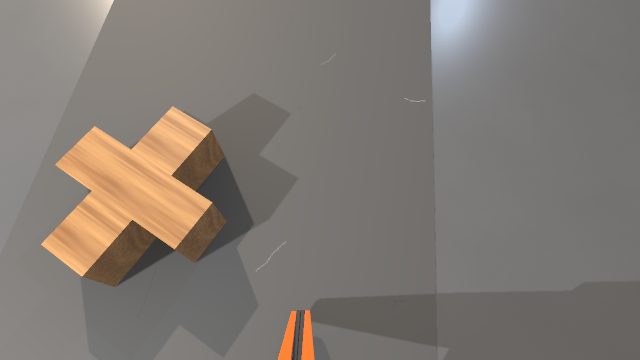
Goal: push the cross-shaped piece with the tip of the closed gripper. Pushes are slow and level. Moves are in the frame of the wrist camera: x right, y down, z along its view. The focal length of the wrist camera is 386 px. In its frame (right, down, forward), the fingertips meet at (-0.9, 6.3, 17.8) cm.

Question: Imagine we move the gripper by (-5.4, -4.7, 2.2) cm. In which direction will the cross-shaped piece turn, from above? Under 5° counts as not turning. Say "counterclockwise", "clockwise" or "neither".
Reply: counterclockwise
